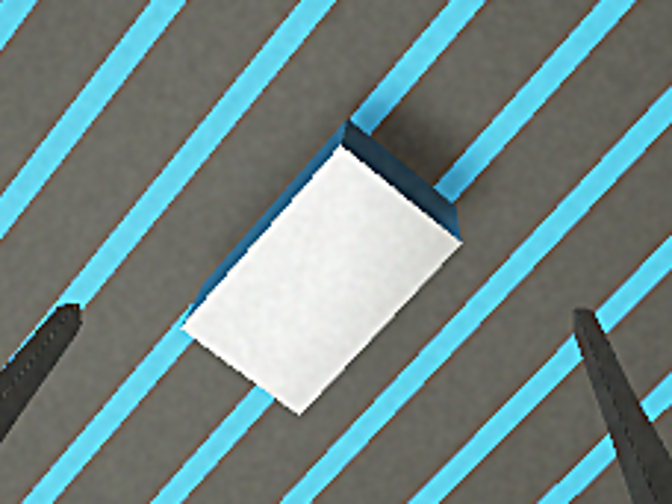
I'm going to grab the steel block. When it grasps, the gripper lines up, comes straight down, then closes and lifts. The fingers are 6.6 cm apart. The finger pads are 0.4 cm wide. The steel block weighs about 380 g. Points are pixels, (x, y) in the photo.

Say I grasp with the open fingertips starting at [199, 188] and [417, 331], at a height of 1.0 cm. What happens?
It's held firmly, and lifts cleanly.
